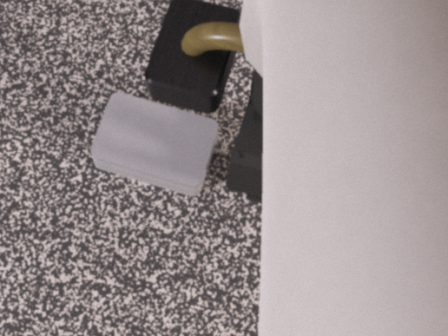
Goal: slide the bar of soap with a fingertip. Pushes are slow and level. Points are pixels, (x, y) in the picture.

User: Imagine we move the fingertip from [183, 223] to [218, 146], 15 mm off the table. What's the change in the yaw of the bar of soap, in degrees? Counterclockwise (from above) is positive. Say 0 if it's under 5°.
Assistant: 41

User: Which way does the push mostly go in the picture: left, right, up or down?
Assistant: up
